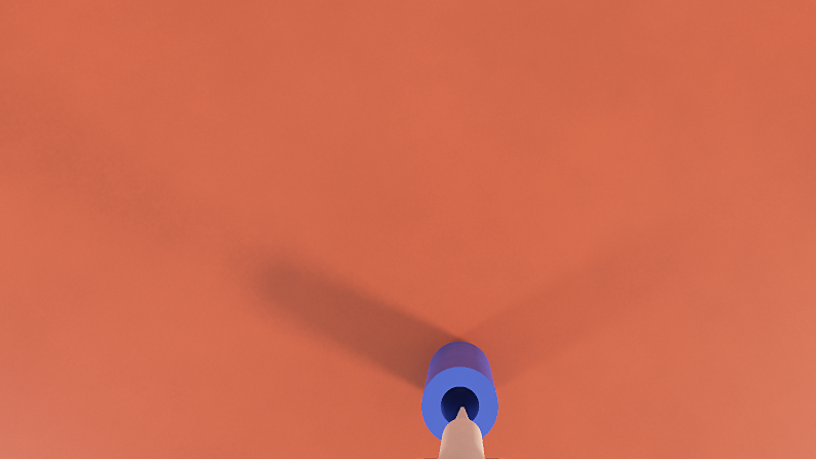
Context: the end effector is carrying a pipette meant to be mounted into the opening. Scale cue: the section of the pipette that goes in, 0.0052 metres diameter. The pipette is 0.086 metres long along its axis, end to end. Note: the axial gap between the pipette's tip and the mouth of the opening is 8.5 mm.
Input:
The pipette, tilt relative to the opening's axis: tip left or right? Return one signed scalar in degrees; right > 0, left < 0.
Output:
0.4

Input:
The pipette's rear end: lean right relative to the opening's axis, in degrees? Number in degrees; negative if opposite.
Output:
-0.4

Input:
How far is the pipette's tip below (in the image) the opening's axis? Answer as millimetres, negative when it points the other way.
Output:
-1.2

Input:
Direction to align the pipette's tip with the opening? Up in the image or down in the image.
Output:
down

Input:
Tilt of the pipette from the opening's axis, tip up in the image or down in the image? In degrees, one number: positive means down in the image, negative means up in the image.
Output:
5.7

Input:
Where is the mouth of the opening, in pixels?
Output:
(459, 406)

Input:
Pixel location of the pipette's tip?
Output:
(462, 409)

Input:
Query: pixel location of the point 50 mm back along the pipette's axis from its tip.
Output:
(461, 447)

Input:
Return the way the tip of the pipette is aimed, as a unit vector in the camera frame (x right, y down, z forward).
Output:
[0.00, 0.18, 0.98]

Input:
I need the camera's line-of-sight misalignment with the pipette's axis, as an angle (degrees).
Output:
7.5°

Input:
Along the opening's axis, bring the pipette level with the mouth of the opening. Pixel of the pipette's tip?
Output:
(462, 401)
